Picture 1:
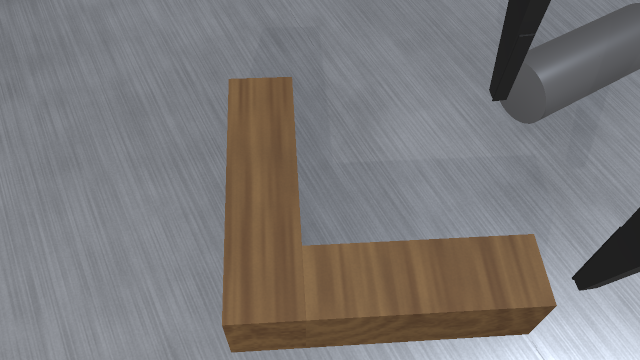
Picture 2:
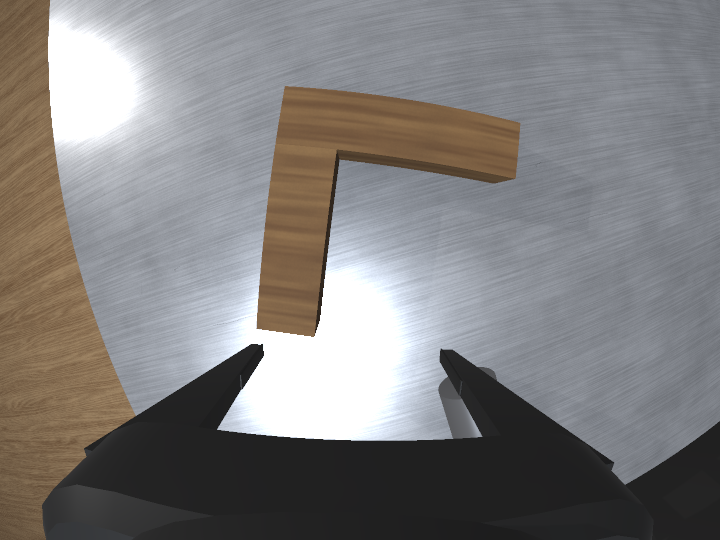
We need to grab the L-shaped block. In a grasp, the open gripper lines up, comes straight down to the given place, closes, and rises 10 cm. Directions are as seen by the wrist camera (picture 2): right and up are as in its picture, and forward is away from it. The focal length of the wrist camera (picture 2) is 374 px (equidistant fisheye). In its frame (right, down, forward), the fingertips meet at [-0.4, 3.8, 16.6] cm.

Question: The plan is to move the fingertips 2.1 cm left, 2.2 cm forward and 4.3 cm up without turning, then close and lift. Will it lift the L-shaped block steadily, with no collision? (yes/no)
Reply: yes

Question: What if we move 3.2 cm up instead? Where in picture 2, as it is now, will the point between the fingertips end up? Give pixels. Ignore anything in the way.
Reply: [351, 283]

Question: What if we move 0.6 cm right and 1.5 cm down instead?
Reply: [364, 385]

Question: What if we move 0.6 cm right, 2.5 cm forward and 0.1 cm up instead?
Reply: [364, 341]

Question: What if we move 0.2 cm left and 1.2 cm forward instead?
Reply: [348, 348]

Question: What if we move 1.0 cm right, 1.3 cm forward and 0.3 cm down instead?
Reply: [372, 354]

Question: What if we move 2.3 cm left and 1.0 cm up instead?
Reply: [299, 331]
